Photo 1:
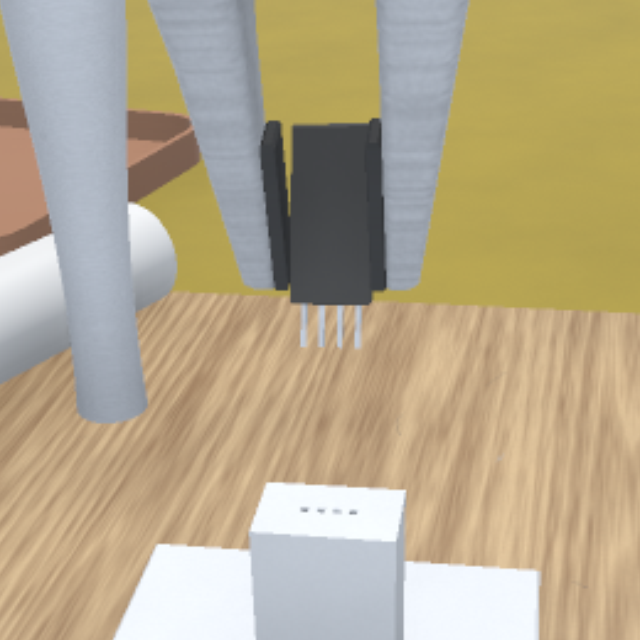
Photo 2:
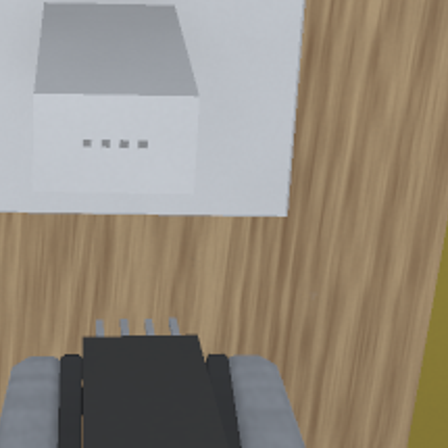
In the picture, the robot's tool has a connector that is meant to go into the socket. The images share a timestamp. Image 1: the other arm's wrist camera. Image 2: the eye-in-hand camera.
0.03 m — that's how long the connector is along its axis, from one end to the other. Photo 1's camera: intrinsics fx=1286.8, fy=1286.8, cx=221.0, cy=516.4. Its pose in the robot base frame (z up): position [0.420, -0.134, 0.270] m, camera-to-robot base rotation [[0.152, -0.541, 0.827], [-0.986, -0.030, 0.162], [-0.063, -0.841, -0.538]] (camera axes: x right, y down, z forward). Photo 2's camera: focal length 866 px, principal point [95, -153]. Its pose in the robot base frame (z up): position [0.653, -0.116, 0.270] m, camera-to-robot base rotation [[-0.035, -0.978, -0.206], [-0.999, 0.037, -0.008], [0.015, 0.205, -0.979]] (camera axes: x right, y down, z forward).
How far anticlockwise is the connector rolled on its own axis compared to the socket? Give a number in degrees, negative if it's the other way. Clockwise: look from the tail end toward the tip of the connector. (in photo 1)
+2

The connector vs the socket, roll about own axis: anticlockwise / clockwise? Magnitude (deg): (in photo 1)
Anticlockwise, 2 deg

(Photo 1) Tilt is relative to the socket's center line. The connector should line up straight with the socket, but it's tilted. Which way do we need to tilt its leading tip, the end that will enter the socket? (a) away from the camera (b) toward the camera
a

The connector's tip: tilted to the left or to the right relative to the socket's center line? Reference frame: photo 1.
Left

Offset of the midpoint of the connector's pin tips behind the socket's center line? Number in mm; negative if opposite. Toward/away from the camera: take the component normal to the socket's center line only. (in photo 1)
-3.1

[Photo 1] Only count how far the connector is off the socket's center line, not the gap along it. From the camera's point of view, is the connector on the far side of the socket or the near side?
The near side

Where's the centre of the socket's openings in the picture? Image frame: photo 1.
[328, 510]

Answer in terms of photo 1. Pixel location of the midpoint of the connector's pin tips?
[330, 346]

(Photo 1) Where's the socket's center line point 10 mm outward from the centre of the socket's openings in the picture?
[327, 454]

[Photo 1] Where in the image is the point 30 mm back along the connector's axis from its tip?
[334, 124]

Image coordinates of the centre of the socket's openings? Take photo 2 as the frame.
[114, 144]

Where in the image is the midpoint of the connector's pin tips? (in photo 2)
[136, 322]

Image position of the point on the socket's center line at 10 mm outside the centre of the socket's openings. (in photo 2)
[117, 187]

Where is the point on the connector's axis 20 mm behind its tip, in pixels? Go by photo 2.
[152, 441]

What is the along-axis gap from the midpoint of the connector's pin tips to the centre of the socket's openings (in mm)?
29.3 mm

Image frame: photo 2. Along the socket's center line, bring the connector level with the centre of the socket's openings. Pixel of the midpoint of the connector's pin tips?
[123, 164]

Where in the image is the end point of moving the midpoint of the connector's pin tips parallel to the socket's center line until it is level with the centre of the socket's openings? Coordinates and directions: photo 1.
[333, 521]
